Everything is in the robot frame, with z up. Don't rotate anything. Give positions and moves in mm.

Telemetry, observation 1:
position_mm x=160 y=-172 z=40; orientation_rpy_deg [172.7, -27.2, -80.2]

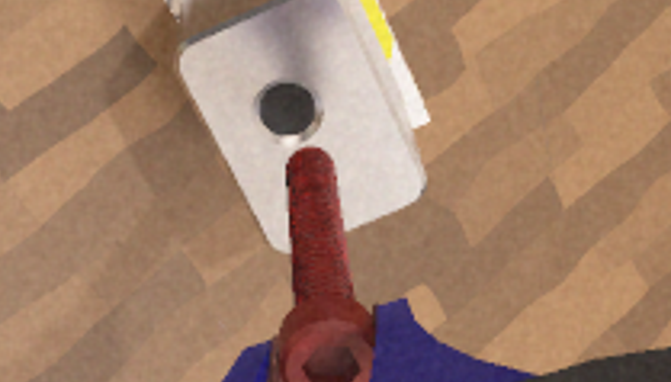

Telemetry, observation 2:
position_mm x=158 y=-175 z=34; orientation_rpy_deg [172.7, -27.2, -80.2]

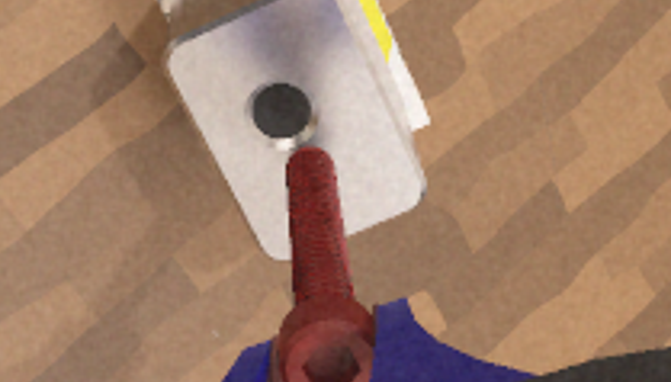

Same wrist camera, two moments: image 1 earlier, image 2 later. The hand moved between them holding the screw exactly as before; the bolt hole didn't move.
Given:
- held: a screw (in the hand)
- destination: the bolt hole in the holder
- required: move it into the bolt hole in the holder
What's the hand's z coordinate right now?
34 mm
